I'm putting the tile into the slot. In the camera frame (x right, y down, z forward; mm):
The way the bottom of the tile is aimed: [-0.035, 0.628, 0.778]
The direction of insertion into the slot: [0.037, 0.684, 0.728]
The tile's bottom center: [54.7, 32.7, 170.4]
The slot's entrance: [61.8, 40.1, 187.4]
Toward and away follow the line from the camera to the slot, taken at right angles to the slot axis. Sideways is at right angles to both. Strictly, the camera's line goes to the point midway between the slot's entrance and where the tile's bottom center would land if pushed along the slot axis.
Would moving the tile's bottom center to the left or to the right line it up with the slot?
Right
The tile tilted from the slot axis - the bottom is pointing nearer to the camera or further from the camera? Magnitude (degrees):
2° further
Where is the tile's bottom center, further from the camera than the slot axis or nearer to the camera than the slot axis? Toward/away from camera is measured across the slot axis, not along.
Nearer
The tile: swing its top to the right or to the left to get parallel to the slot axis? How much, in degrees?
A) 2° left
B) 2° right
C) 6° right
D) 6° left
D
